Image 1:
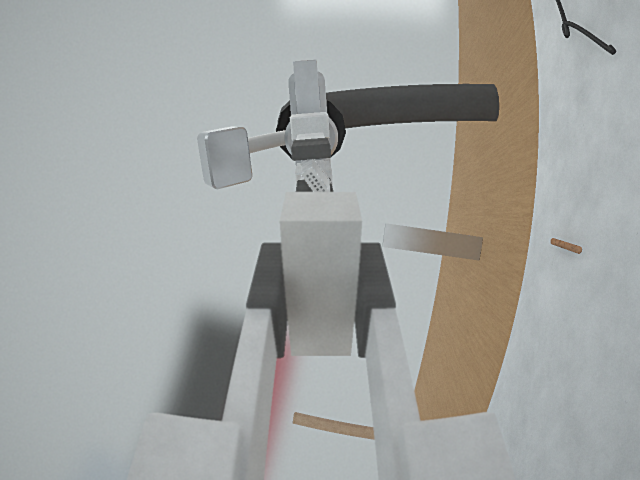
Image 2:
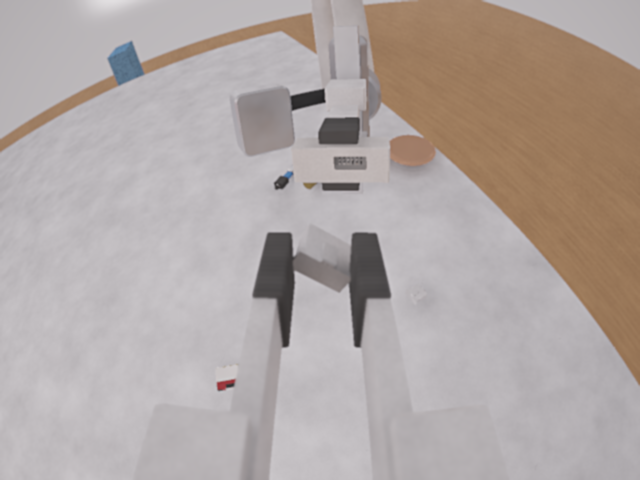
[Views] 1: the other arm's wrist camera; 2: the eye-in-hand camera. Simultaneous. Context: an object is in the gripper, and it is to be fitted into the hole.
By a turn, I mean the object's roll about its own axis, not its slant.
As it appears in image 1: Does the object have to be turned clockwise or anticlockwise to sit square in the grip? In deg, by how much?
clockwise, 30 degrees
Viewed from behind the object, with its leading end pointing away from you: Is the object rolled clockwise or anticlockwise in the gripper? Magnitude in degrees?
clockwise, 30 degrees
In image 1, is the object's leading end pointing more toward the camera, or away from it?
toward
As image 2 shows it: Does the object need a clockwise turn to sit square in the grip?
no
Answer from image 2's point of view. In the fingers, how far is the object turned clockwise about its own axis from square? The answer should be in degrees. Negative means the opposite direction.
30
